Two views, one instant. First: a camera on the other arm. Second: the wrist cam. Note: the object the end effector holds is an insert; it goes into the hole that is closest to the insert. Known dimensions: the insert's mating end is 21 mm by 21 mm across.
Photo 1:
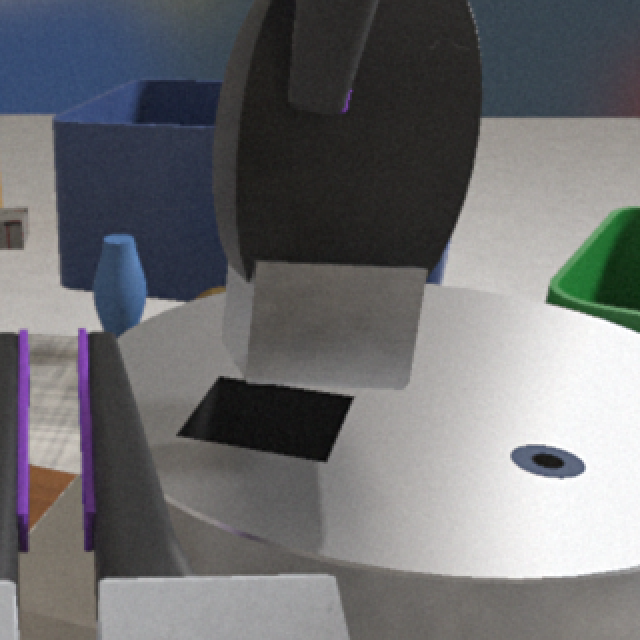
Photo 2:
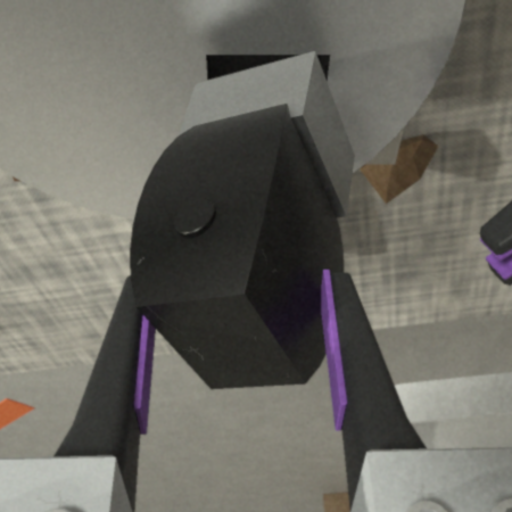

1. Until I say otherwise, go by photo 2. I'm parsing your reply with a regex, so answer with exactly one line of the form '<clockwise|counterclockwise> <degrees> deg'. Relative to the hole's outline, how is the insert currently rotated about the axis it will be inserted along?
counterclockwise 24 deg
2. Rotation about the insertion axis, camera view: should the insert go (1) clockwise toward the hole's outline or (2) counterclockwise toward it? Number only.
1
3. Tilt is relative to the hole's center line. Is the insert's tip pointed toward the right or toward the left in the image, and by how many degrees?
Toward the right, 11°
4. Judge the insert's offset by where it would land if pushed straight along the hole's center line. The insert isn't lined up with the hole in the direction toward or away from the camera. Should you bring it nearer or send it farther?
Farther
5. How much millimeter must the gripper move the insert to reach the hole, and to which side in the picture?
2.0 mm to the left
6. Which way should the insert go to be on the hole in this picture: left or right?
left
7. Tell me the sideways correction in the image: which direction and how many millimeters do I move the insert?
Left, 2.0 mm
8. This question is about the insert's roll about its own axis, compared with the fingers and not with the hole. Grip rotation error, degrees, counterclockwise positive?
+24°
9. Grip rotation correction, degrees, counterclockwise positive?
-24°
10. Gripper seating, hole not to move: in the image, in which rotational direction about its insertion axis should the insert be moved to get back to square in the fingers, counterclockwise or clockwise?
Clockwise
